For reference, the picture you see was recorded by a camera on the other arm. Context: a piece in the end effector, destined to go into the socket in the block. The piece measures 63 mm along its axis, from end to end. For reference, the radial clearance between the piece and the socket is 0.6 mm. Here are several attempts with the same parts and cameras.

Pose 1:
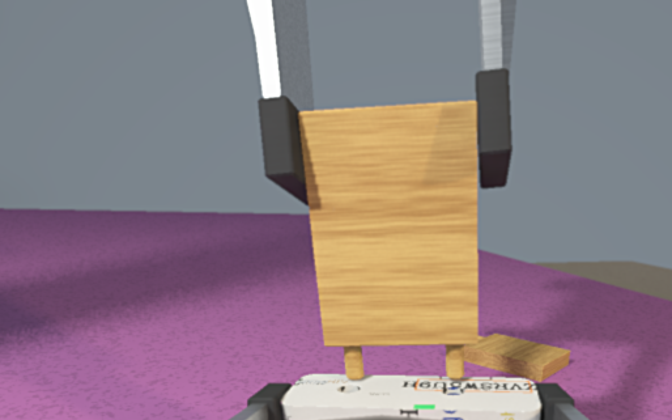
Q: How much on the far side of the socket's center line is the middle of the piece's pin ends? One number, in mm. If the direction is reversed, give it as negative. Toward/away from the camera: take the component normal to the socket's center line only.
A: 6.1
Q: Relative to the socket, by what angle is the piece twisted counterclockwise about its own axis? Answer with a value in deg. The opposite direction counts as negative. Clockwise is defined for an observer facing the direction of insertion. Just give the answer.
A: 0
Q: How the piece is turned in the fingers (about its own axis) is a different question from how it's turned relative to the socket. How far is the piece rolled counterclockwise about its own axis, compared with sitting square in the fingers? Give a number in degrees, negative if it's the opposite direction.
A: 0
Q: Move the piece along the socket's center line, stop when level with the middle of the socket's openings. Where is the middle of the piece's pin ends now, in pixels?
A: (405,380)

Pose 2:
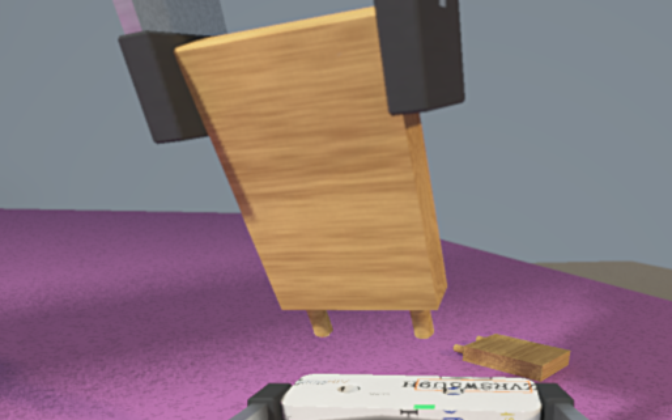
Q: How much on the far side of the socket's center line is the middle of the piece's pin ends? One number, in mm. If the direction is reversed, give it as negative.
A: 2.4
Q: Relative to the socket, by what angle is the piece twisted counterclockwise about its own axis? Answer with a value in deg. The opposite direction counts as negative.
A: -11
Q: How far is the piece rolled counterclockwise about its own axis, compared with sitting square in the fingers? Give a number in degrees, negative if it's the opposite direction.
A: 0
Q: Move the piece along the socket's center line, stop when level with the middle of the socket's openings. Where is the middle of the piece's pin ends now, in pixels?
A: (376,387)

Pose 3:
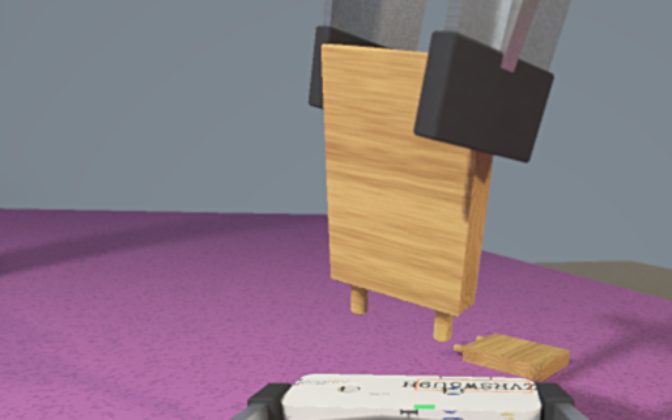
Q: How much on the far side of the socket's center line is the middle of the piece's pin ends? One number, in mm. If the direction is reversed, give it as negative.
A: 17.0
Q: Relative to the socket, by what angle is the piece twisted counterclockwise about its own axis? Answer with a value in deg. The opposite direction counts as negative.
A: -24
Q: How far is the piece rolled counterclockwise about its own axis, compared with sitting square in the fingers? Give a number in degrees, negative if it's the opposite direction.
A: 25
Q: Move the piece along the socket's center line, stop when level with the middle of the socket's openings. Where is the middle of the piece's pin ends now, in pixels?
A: (400,367)

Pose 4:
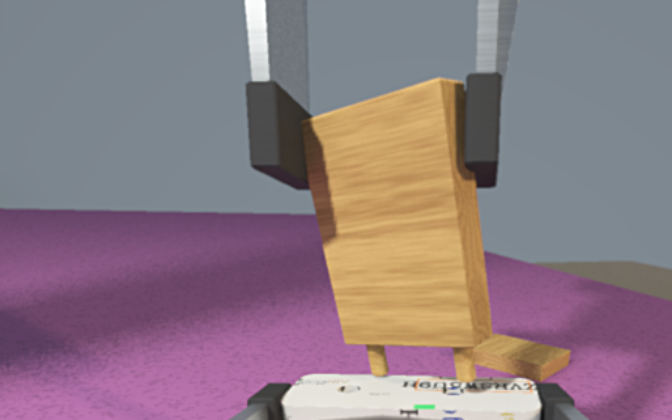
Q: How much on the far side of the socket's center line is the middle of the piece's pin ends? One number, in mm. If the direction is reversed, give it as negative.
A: 2.8
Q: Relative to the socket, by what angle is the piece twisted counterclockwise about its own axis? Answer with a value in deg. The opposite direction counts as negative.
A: -27
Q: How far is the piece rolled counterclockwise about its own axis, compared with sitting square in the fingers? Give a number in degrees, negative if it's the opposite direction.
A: -26
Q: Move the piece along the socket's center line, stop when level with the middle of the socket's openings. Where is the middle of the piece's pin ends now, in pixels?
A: (421,384)

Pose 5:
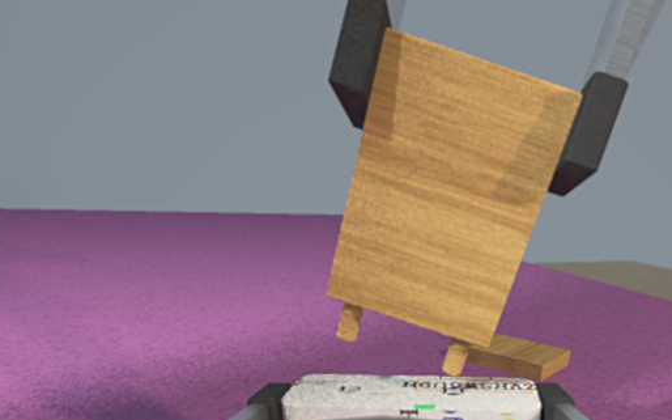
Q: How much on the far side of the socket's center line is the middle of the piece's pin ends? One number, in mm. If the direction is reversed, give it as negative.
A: -2.0
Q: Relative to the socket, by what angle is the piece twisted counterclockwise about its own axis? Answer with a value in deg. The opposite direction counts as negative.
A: 0
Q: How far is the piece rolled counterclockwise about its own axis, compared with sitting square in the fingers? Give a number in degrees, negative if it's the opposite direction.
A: 0
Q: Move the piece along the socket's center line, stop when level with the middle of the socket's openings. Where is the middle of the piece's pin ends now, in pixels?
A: (399,392)

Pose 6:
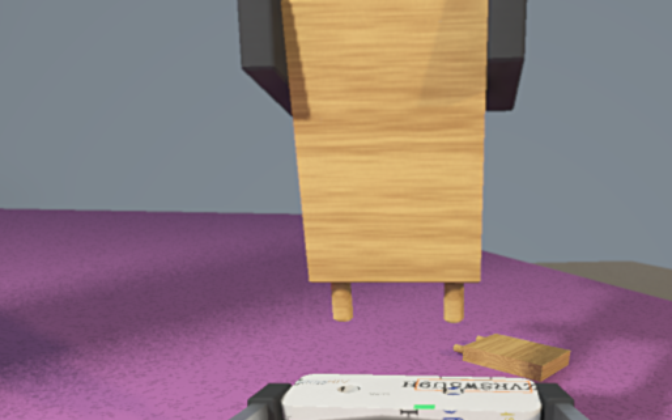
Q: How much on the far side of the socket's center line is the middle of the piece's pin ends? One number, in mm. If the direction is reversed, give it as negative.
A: 0.0
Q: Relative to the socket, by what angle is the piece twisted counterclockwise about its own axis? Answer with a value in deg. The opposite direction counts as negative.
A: 0
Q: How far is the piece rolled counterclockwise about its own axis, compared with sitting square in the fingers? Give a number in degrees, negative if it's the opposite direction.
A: 0
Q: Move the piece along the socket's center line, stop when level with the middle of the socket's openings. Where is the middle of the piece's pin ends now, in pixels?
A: (400,389)

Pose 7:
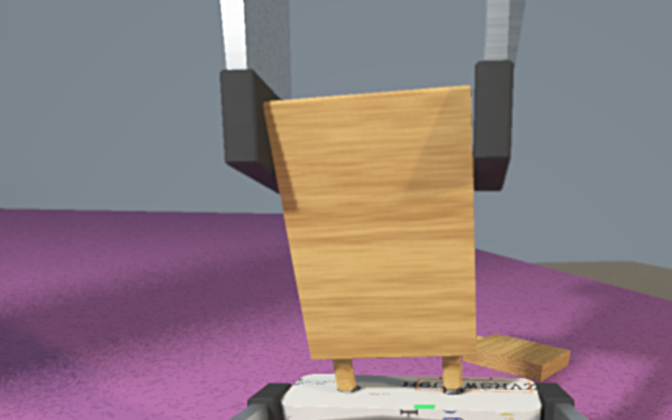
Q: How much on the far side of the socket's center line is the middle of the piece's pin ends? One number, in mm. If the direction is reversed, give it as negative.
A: -2.5
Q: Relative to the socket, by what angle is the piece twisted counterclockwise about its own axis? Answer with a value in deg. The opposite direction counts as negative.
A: 0
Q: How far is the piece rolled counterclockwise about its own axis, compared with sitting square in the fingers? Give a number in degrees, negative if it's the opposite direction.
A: 0
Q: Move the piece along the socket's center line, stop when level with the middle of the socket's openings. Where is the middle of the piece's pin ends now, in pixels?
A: (399,393)

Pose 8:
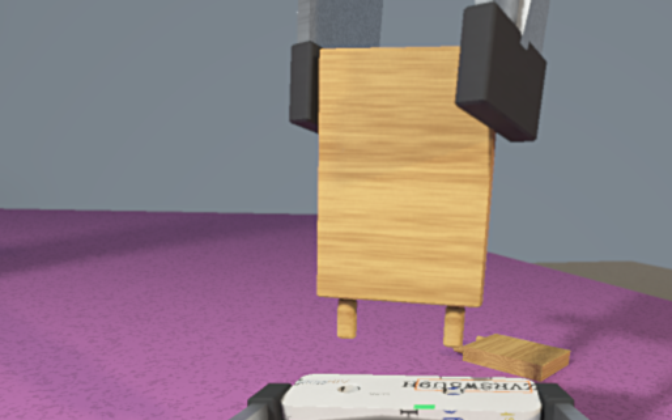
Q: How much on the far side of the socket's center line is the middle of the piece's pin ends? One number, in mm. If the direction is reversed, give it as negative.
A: 0.1
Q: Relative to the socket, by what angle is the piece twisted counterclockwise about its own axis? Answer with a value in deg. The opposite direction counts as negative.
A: -6
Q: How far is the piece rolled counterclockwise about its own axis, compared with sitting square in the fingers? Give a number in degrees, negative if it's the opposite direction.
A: 22
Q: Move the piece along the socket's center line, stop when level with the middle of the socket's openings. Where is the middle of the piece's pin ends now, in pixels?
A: (400,389)
